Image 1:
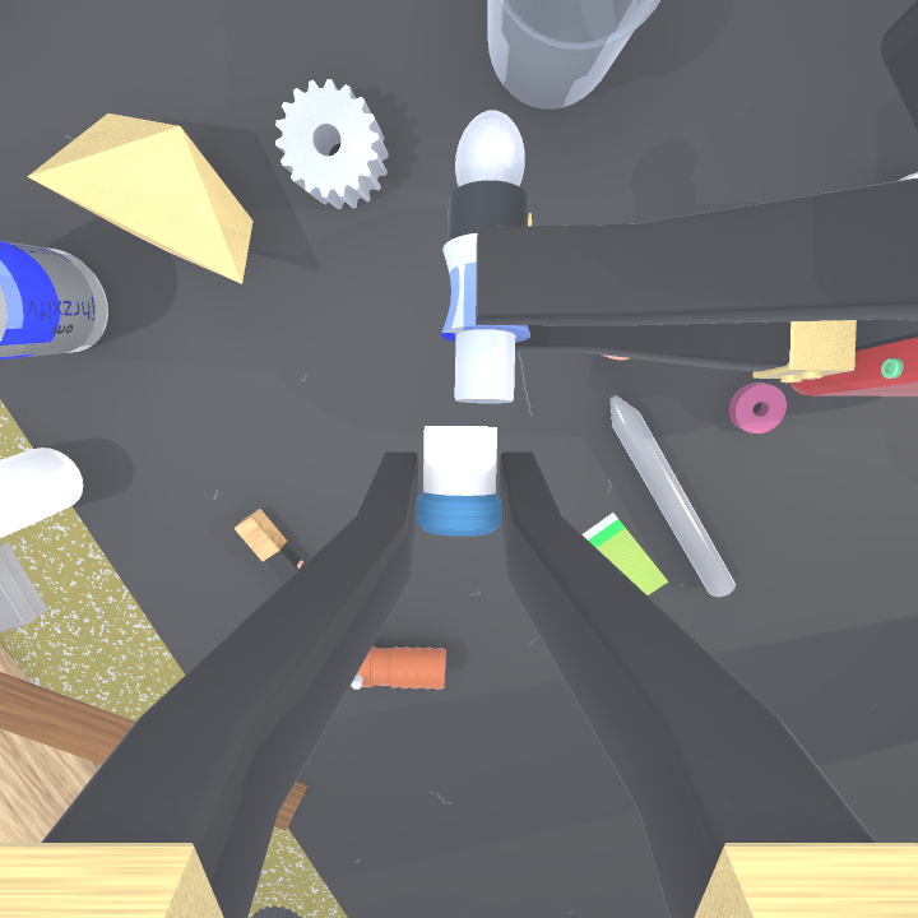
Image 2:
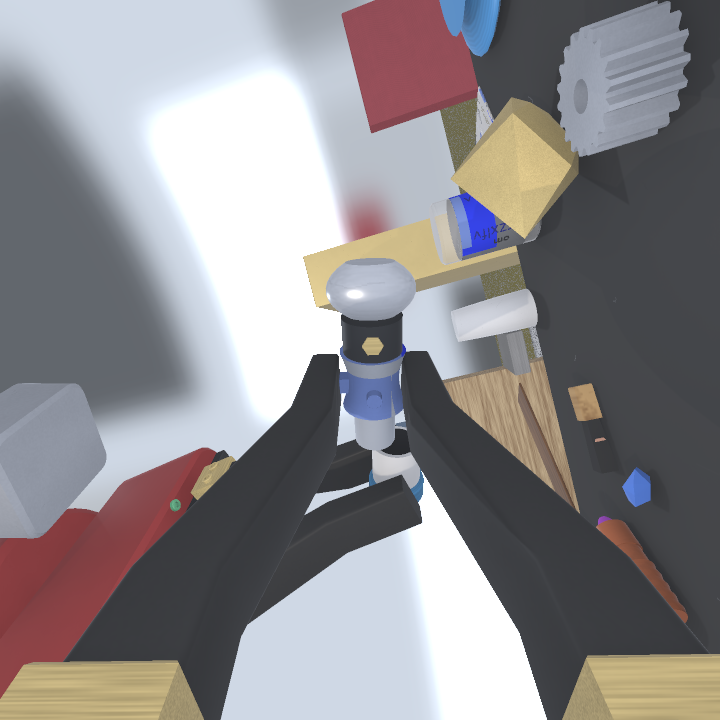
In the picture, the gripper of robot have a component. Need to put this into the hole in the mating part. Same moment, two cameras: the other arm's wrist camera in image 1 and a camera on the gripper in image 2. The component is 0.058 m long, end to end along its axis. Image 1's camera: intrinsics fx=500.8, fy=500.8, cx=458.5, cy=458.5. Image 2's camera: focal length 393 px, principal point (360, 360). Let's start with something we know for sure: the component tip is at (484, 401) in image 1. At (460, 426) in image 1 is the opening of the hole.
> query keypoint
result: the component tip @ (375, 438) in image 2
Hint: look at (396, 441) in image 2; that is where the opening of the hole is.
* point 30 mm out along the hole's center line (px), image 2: (396, 364)
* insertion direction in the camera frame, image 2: [0.04, 0.89, 0.46]

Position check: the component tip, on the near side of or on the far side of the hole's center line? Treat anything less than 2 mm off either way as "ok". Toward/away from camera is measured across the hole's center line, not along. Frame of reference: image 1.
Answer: near side

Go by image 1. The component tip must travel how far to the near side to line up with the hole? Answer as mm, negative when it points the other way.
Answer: -7.1
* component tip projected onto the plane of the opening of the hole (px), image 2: (375, 451)
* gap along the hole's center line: 5.5 mm

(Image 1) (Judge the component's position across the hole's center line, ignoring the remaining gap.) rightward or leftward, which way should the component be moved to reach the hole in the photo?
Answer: leftward
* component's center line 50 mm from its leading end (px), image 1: (489, 166)
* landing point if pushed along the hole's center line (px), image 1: (483, 426)
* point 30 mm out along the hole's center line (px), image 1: (463, 296)
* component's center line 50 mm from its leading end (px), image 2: (370, 289)
